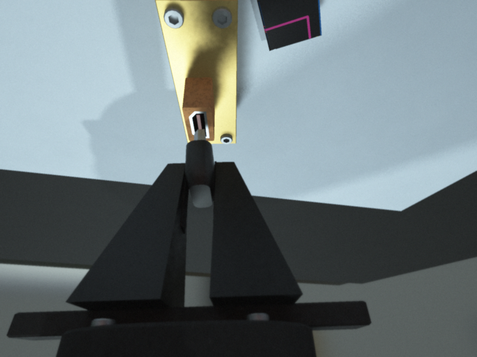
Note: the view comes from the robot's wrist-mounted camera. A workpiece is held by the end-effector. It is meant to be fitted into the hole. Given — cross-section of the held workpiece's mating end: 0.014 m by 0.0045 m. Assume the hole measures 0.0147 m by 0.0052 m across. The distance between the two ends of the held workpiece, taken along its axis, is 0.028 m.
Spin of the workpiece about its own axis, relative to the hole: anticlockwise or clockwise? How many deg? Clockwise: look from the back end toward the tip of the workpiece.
1° anticlockwise
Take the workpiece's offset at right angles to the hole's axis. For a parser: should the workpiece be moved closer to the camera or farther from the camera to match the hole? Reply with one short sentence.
It should be moved closer to the camera.
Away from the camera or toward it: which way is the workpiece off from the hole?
away
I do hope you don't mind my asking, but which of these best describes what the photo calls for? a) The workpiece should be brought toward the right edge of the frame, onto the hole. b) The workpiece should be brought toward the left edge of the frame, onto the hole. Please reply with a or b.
b
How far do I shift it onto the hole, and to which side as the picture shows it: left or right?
1 mm to the left
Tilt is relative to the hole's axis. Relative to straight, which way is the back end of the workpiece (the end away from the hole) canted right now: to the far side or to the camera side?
Camera side
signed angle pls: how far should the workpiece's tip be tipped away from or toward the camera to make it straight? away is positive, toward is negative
-7°
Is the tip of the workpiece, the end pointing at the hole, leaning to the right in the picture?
No
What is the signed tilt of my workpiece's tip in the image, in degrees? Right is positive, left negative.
-2°
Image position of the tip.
[201, 141]
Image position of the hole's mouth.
[199, 125]
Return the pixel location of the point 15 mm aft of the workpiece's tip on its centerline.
[201, 169]
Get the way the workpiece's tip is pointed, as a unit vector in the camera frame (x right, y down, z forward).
[-0.09, -0.79, 0.61]
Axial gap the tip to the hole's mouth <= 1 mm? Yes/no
No
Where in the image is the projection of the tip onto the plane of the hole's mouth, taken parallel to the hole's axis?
[201, 127]
